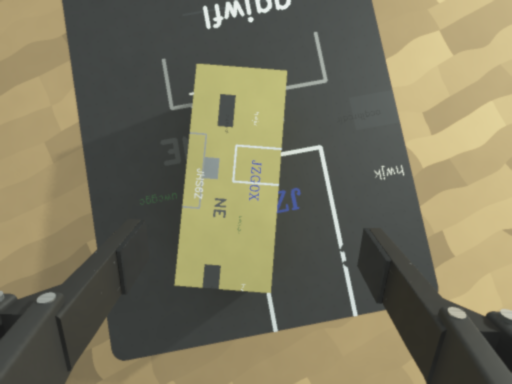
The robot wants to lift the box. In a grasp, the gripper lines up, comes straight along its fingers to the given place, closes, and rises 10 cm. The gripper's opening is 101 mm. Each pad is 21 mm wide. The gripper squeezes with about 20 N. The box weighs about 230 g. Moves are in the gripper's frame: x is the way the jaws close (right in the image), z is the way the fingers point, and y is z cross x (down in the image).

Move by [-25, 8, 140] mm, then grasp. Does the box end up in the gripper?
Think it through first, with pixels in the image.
Open fingertips: [173, 170] and [285, 175]
Their height above the table: 39 mm
Way in: clear.
The fingers overlap it by 37 mm from their tips.
Width at the pads: 75 mm
Once gripped, the pads press on it head-on.
Weight: about 230 g
Center of mass: [235, 180]
The pads can hold that.
Answer: Yes
